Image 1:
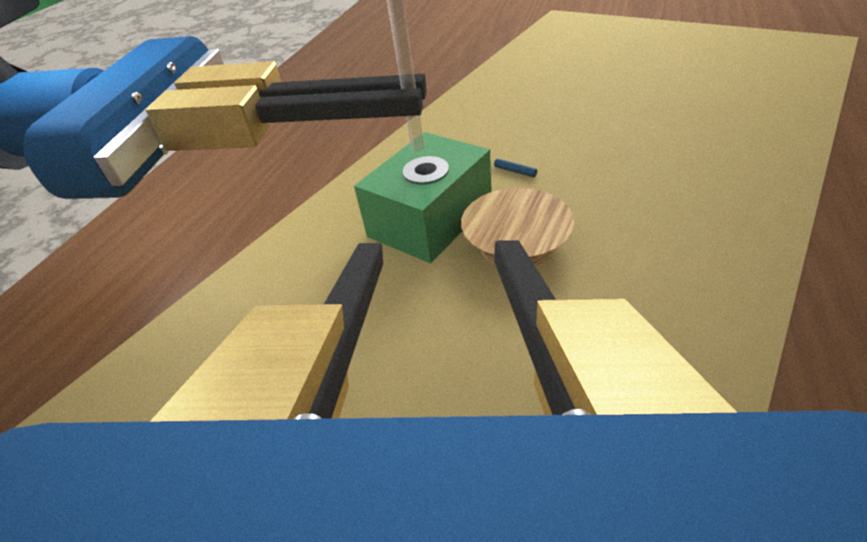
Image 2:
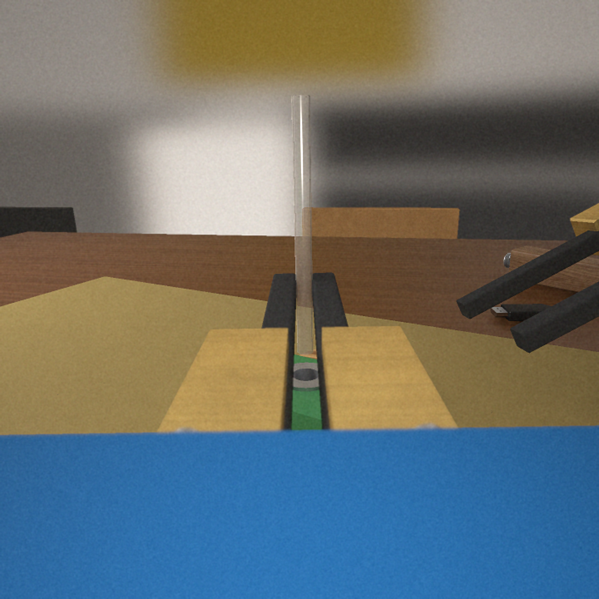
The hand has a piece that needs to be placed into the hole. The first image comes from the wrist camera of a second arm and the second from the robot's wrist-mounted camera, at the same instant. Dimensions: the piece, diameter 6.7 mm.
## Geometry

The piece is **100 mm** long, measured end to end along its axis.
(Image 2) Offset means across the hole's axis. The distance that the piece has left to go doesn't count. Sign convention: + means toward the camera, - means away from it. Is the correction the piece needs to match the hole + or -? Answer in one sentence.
The correction is -.

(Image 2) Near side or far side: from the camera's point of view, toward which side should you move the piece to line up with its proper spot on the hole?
Far side
